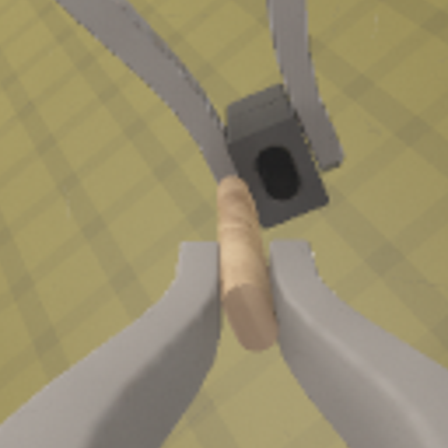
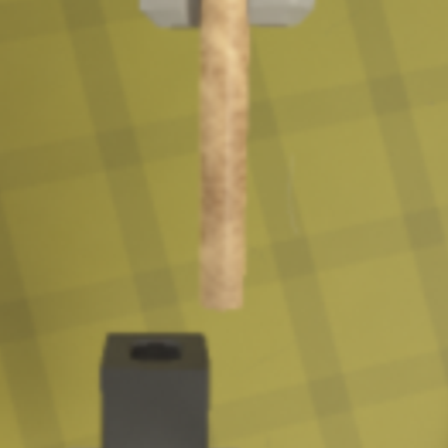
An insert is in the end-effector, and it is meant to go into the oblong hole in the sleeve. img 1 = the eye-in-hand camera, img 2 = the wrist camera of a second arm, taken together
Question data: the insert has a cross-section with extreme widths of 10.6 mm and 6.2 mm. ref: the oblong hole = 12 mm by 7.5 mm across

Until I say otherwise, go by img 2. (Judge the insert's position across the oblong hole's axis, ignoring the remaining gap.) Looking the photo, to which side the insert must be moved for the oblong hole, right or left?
Left
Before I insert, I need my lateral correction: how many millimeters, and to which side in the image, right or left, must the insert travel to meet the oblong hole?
9.6 mm, left
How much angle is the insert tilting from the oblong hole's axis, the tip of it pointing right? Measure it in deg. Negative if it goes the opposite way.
1.2
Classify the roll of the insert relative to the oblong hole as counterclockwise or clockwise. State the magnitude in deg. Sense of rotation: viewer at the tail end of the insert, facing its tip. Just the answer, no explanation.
0.1° counterclockwise
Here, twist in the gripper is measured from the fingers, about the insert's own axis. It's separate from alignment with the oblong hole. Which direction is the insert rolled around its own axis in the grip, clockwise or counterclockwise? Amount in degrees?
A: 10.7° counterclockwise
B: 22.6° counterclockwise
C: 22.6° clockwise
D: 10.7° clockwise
B
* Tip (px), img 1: [236, 200]
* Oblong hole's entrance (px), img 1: [278, 174]
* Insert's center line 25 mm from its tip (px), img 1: [241, 237]
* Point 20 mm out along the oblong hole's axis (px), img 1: [284, 200]
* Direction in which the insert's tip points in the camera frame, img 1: [-0.03, -0.32, 0.95]
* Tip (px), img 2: [220, 301]
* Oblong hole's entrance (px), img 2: [155, 349]
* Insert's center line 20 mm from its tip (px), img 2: [222, 159]
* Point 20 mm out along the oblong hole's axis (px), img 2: [156, 214]
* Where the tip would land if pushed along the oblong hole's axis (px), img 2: [219, 350]
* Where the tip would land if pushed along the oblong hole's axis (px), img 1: [236, 191]
